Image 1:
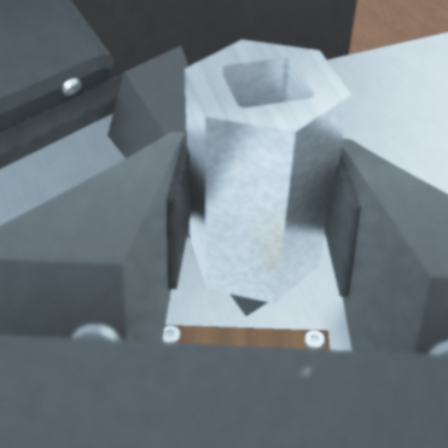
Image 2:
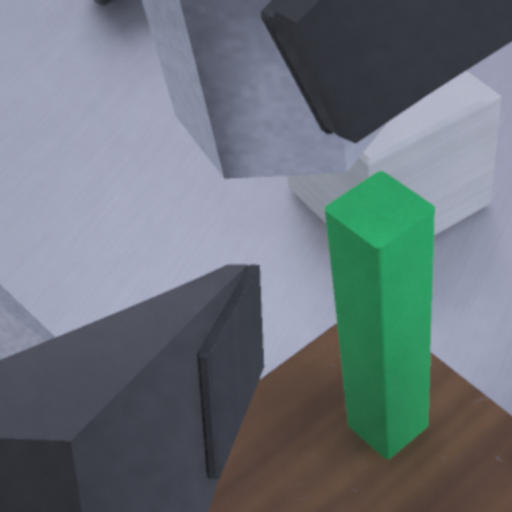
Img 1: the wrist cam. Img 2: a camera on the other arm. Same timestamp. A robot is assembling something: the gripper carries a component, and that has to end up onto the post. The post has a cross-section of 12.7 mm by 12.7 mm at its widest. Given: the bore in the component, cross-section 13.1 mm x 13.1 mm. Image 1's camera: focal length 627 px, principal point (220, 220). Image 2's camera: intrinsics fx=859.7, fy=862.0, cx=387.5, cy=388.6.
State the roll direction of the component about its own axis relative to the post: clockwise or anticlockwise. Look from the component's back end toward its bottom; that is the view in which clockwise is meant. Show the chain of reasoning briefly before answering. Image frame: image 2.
Across its bottom, its midline runs from (208, 85) to (376, 138)
Matched to the post, that would run from (228, 70) to (356, 155)
So it's rolled about 18° anticlockwise
=> anticlockwise
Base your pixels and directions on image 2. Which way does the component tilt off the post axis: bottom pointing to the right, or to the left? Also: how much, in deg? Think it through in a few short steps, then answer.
Bottom at (289, 111)
10 mm back along its center line: (277, 37)
If it were straight, that would be at (279, 37)
The difference has a component of 1.7 px to the left
At about 8.72 px/mm, that's 1.7 / 8.72 = 0.2 mm
Its back end leans asin(0.2 / 10) = 1° that way, so its bottom points to the right
=> right, 1 degree
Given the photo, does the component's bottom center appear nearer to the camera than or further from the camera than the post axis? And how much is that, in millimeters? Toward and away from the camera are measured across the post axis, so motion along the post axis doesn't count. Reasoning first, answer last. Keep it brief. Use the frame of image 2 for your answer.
Image 2: bottom at (289, 111), post at (379, 208)
Image 1: bottom at (254, 253), post at (249, 374)
Let g be the gap along the axis, d the offset away from image 2's camera, and s the offset to the right in image 2
s ≈ -11.3 mm
In image 2 it looks 12.2 mm out along the axis: 0.73 g + 0.68 d + 0.04 s = 12.2
In image 1 it looks 25.4 mm out along the axis: 0.51 g - 0.52 d - 0.68 s = 25.4
Solving: g = 25.6 mm, d = -8.9 mm
=> nearer, 8.9 mm
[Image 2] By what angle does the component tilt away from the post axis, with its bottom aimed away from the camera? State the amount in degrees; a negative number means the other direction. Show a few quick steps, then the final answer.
Bottom at (289, 111)
10 mm back along its center line: (277, 37)
If it were straight, that would be at (279, 37)
The difference has a component of 0.3 px further from the camera
At about 5.02 px/mm, that's 0.3 / 5.02 = 0.1 mm
Its back end leans asin(0.1 / 10) = 1° that way, so its bottom points nearer to the camera
=> -1
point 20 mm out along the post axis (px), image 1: (252, 322)
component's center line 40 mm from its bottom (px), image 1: (265, 95)
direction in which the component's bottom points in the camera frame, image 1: [-0.01, 0.71, 0.71]
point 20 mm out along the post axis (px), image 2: (375, 97)
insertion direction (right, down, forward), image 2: [0.02, 0.58, 0.82]
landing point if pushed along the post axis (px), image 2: (309, 255)
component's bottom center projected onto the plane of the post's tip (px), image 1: (250, 322)
